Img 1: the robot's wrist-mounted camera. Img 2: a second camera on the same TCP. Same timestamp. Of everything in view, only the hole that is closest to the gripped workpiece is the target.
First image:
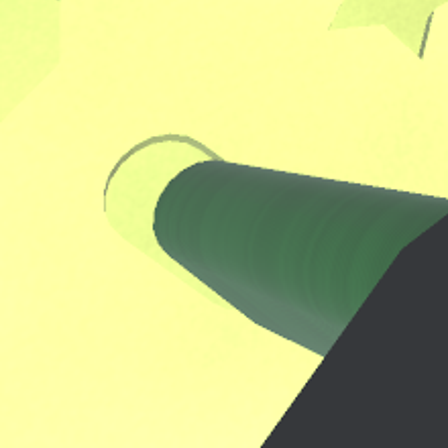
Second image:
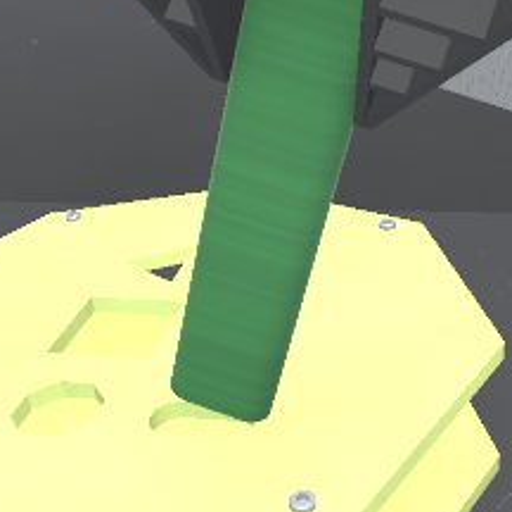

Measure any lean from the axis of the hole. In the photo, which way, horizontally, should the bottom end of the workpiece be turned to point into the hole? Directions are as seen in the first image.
Right

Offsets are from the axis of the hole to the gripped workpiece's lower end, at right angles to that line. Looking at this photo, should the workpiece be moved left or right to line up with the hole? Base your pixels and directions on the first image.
It should be moved left.

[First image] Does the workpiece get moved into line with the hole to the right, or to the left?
left

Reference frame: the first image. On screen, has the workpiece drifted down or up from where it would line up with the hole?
Down

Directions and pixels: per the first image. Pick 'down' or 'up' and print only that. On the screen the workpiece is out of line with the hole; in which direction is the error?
down

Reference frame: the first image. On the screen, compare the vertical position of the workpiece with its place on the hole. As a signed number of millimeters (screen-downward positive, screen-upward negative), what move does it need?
-2.6 mm

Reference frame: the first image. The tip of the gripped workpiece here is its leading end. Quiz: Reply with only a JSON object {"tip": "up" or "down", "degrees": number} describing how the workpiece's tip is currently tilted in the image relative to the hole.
{"tip": "up", "degrees": 10}

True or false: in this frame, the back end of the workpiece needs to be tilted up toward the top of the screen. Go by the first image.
True

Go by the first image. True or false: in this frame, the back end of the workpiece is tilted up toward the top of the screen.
False
